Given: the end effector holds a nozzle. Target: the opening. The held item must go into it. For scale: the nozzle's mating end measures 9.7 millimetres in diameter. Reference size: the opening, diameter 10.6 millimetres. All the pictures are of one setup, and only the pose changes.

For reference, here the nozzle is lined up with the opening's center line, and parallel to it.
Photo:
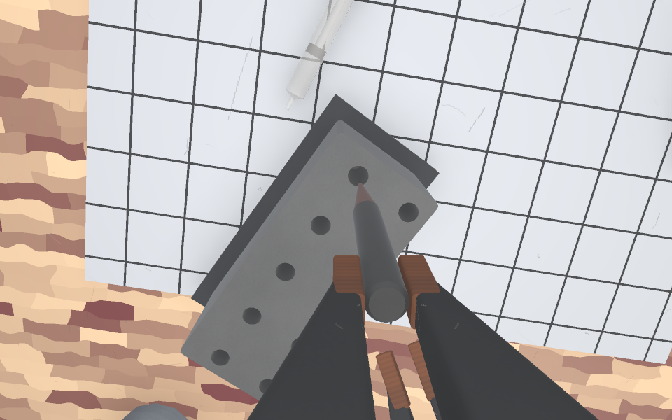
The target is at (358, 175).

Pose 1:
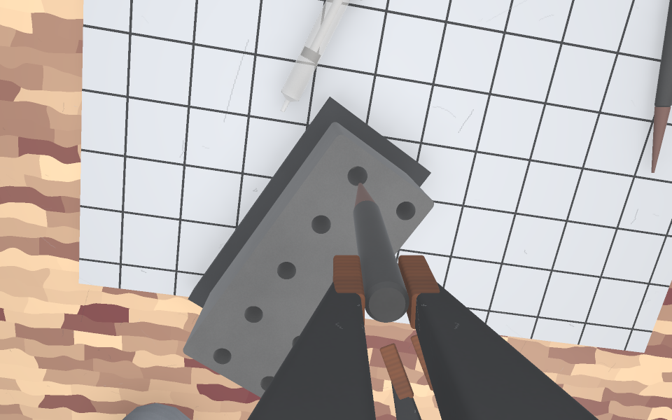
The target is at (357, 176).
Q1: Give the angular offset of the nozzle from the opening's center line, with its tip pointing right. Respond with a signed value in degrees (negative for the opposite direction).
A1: 3
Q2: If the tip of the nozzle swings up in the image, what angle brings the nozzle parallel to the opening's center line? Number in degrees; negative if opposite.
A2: 0
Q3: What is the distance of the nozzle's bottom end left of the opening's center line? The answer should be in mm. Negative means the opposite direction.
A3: 1.3

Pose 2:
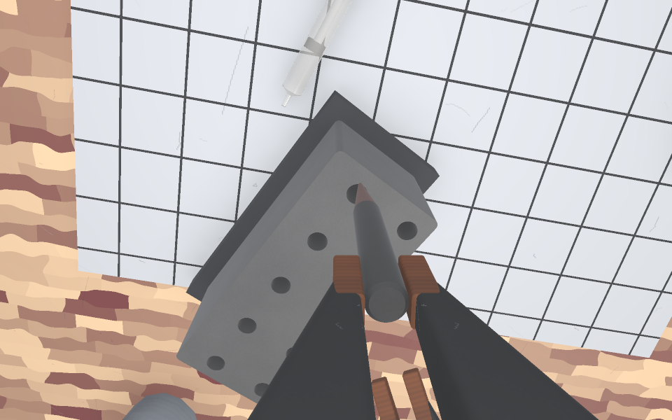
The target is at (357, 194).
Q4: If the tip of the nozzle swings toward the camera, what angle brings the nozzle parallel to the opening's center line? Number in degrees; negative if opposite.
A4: 6
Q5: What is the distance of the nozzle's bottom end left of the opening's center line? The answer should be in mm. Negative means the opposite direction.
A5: -2.2

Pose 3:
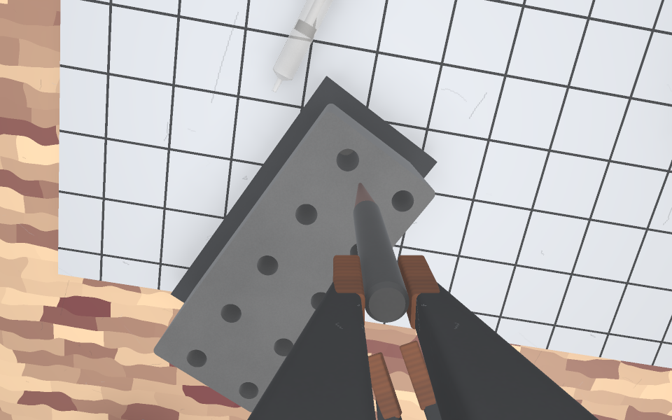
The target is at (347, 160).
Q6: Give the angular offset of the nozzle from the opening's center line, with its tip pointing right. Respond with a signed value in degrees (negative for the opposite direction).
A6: 0
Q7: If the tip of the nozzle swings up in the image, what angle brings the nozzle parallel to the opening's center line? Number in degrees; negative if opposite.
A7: 0
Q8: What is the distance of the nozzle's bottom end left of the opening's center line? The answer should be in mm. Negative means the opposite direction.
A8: -5.9

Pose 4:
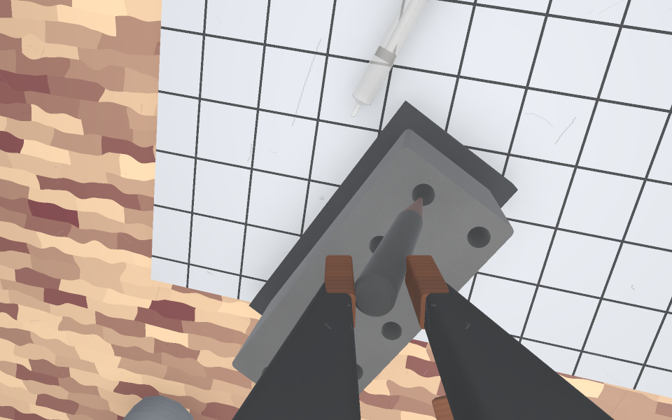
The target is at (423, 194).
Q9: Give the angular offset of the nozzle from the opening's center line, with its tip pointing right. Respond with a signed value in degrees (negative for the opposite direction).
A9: 6
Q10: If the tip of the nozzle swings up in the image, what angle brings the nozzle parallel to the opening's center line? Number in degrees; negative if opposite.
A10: 4
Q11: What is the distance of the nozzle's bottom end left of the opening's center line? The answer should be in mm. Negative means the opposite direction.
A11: 1.1

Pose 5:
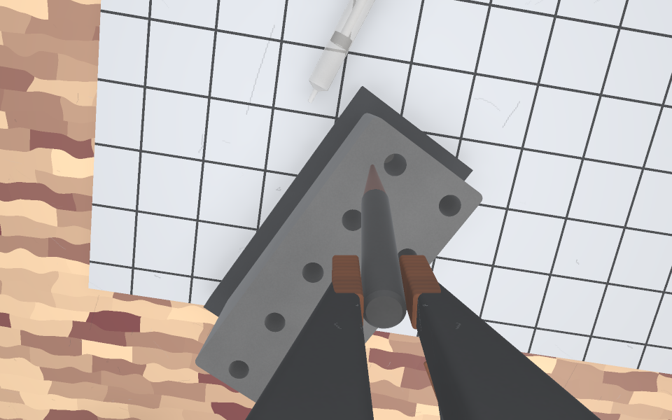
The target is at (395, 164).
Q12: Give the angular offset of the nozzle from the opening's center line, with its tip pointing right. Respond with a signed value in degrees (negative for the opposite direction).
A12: 3
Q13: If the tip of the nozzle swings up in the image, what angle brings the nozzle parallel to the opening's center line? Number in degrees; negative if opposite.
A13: -8
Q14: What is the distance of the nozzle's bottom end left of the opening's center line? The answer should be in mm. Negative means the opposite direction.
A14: 10.7

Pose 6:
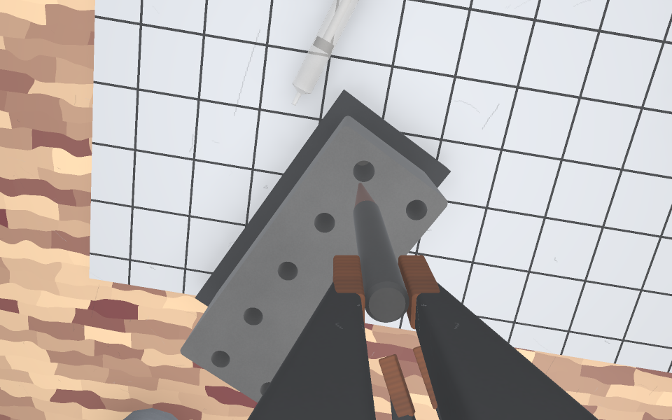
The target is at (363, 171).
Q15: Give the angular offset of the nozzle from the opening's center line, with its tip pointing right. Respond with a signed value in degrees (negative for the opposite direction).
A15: -2
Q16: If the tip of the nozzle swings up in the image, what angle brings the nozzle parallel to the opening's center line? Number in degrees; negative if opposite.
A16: -1
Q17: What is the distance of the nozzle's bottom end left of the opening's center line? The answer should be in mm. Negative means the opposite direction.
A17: 1.9

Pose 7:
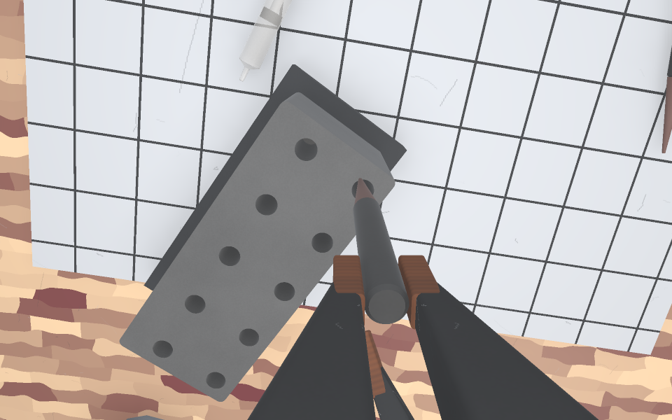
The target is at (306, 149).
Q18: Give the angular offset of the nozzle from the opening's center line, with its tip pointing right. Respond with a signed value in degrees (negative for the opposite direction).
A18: 0
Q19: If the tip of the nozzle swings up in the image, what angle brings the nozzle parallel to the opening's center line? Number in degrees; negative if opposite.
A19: 0
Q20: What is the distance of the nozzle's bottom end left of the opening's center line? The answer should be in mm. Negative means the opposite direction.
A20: -25.3
